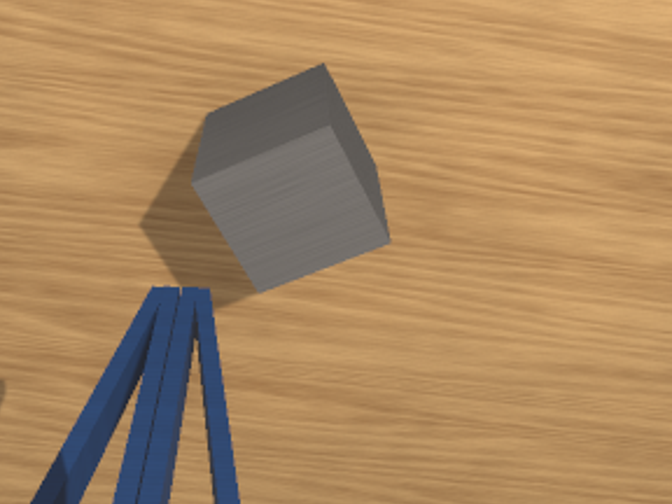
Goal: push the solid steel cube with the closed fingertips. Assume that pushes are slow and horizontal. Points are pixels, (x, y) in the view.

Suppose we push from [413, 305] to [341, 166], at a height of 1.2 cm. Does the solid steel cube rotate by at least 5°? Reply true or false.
true

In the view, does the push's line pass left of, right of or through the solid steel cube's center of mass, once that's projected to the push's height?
Right of it

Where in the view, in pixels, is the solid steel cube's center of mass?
[292, 174]

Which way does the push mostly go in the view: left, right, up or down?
up
